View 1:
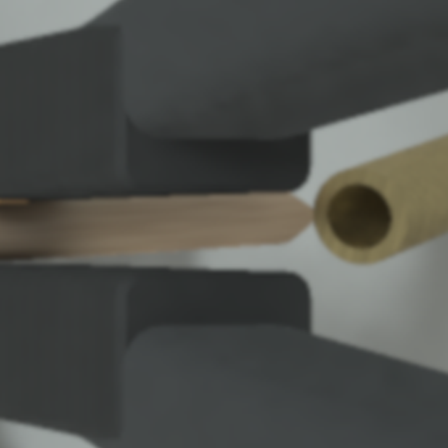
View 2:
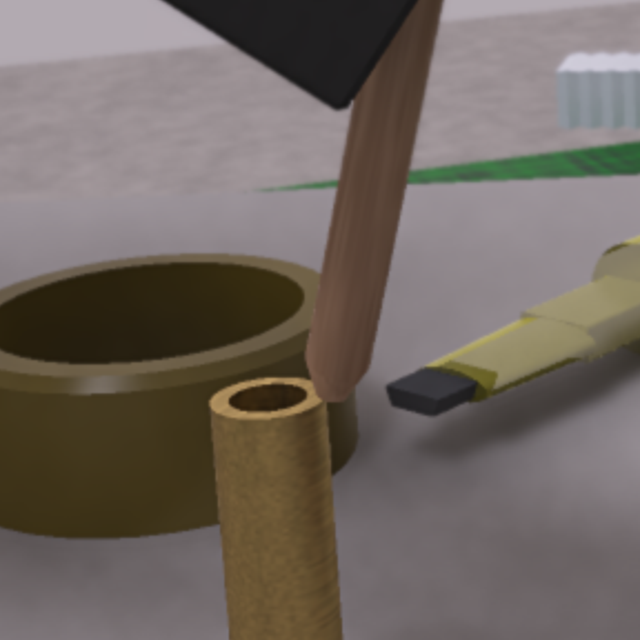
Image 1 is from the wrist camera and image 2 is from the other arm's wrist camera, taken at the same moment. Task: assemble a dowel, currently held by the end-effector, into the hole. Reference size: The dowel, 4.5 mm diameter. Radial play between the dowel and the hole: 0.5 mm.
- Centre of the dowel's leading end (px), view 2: (331, 393)
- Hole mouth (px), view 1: (359, 216)
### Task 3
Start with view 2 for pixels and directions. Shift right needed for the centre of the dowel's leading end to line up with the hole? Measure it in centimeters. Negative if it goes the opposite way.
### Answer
-0.4
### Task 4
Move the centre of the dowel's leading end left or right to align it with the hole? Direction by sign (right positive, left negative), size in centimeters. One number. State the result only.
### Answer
-0.4
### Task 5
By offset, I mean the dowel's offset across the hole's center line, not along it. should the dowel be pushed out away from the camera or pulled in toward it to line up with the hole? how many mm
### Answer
pushed out away from the camera, 2 mm
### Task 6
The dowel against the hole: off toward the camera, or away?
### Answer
toward the camera
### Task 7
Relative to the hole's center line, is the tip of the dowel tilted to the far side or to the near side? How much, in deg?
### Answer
11.7 degrees to the far side
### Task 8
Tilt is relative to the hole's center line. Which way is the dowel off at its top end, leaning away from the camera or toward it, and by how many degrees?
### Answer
Toward the camera, 11.7°
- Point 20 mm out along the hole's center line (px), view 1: (244, 260)
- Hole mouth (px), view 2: (268, 397)
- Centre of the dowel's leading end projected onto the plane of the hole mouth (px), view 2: (331, 399)
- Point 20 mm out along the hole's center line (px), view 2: (246, 115)
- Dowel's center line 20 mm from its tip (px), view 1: (125, 225)
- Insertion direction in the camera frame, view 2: [0.03, 0.97, 0.22]
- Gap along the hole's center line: 0.0 cm
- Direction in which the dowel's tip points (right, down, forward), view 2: [-0.22, 0.90, 0.37]
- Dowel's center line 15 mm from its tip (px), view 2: (369, 200)
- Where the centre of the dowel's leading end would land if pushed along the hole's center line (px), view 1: (305, 214)
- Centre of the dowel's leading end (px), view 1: (303, 215)
